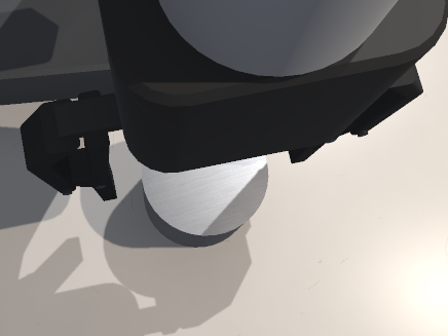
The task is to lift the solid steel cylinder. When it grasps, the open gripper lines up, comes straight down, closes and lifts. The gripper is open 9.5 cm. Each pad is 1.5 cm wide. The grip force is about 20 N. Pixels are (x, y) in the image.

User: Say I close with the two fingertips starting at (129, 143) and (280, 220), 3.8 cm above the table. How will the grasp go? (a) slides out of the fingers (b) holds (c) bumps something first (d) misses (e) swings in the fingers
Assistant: b
